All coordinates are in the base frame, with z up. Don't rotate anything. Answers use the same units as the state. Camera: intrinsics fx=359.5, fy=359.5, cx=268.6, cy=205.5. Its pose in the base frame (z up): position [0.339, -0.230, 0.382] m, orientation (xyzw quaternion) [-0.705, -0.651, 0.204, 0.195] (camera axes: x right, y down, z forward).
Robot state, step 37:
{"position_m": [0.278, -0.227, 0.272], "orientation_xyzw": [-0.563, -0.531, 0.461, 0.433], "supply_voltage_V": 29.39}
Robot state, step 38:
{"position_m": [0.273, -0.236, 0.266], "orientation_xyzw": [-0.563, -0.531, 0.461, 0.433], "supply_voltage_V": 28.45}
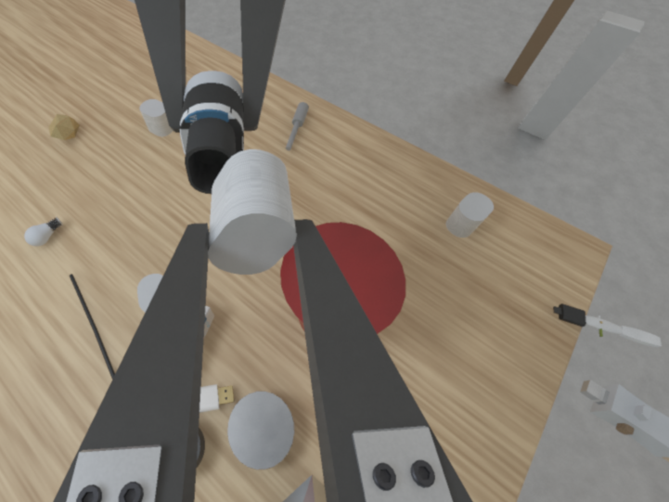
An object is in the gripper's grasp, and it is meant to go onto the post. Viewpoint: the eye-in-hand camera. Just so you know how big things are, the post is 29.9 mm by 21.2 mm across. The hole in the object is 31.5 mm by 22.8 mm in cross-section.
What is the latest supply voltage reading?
28.45 V
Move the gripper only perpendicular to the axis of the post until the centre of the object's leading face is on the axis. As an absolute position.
[0.273, -0.253, 0.264]
